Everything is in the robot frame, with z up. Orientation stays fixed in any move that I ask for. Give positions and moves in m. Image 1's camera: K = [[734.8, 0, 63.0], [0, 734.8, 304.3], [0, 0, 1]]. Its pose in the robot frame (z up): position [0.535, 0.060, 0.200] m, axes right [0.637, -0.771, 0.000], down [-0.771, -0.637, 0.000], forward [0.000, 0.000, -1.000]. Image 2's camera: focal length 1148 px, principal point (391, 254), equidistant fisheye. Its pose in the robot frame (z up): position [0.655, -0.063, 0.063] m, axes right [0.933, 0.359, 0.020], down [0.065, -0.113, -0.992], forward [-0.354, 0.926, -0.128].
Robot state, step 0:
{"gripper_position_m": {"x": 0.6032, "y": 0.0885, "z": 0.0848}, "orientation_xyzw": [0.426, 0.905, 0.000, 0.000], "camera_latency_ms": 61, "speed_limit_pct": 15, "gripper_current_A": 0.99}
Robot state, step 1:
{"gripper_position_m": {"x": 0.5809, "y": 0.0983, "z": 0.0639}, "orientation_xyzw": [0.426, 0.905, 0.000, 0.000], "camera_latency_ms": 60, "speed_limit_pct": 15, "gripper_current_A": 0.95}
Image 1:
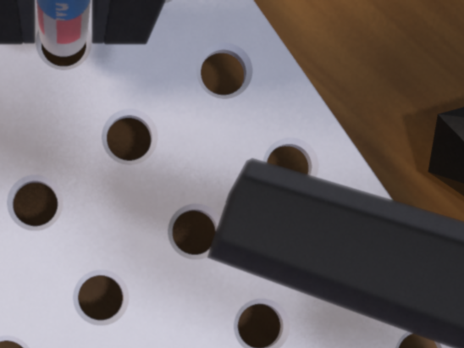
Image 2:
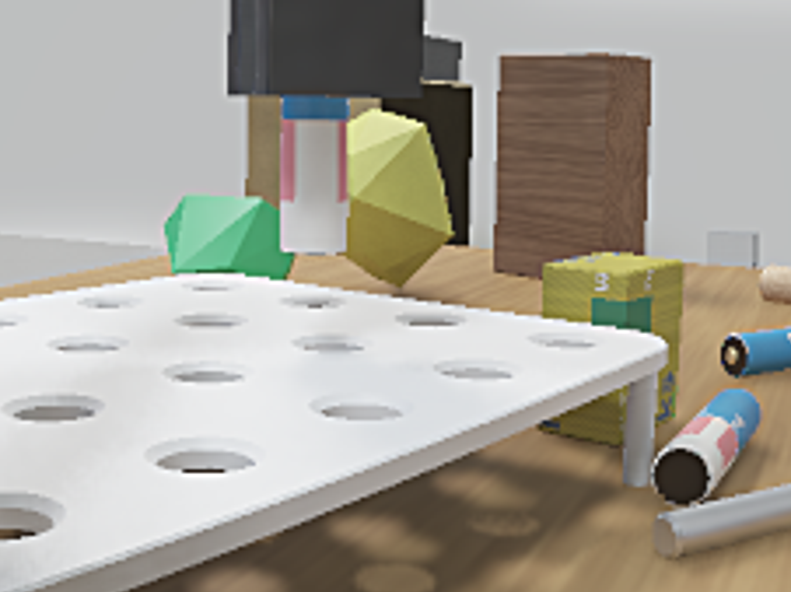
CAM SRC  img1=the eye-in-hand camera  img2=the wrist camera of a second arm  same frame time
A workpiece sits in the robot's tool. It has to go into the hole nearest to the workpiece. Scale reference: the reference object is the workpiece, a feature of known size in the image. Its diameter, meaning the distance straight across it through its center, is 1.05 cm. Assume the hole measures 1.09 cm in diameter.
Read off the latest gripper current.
0.95 A
